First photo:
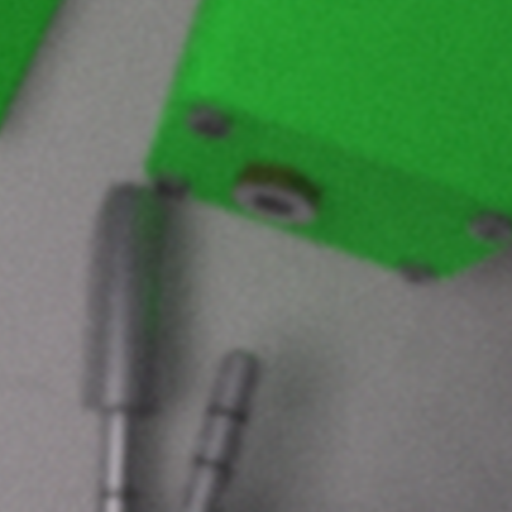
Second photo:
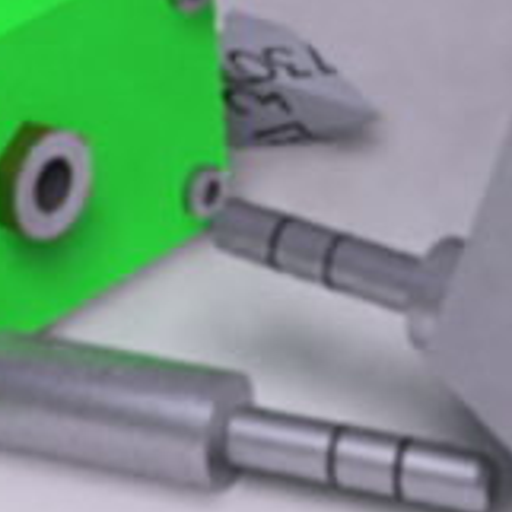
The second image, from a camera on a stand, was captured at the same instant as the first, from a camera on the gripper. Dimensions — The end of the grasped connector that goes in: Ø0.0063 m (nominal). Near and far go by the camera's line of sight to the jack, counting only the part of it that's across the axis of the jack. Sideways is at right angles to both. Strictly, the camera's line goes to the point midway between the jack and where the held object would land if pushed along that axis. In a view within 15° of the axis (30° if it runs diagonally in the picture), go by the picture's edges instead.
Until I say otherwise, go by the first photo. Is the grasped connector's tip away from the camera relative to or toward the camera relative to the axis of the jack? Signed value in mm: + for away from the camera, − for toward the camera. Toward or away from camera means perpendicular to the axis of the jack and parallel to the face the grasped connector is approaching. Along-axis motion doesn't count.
-0.8
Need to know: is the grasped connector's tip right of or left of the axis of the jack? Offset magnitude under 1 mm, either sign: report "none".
right
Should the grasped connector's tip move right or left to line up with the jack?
left
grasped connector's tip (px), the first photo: (245, 355)
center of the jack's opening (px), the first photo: (273, 204)
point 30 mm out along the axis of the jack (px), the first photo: (218, 391)
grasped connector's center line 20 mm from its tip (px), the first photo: (206, 487)
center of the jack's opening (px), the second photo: (53, 184)
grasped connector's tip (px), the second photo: (223, 222)
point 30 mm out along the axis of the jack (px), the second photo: (255, 254)
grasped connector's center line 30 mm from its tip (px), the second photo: (441, 295)
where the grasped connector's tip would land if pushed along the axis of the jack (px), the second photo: (64, 168)
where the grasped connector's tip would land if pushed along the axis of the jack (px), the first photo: (288, 207)
